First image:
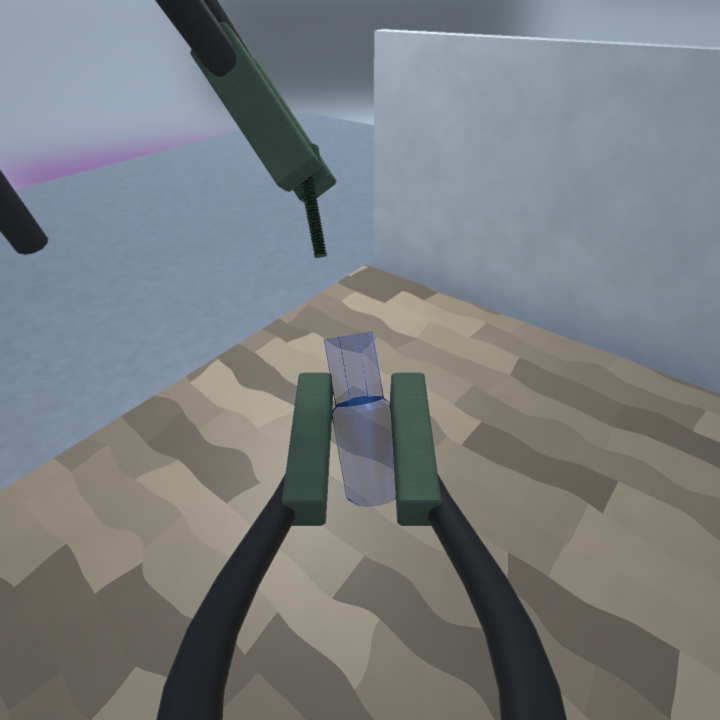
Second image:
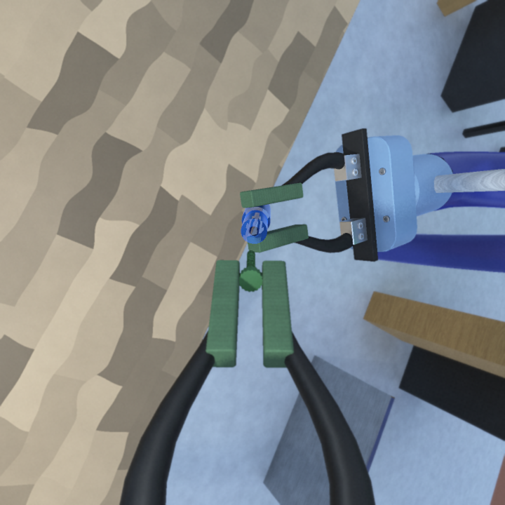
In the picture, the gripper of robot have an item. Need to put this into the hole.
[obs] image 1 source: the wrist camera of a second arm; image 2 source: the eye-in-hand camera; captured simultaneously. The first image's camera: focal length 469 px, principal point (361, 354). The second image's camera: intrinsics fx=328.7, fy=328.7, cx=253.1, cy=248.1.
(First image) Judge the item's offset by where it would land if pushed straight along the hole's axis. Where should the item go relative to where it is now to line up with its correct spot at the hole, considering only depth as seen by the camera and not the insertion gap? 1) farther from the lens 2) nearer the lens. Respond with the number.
2
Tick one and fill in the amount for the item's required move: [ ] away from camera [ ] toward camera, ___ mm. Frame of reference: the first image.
Toward camera, 0.8 mm
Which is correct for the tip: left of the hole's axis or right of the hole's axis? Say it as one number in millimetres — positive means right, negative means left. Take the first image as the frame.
-3.8
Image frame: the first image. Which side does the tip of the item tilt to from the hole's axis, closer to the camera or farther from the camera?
farther
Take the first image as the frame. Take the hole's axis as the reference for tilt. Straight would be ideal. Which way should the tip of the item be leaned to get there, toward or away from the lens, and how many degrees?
Toward the lens, 4°
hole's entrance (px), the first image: (348, 335)
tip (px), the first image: (320, 256)
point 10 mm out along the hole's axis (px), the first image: (342, 300)
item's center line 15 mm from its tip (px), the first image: (311, 203)
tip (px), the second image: (251, 253)
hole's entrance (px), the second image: (254, 231)
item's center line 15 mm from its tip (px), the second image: (250, 266)
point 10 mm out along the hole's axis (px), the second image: (252, 237)
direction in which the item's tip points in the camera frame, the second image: [0.00, -0.34, 0.94]
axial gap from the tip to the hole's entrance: 23.2 mm
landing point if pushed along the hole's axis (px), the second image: (253, 238)
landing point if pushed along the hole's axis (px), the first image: (335, 337)
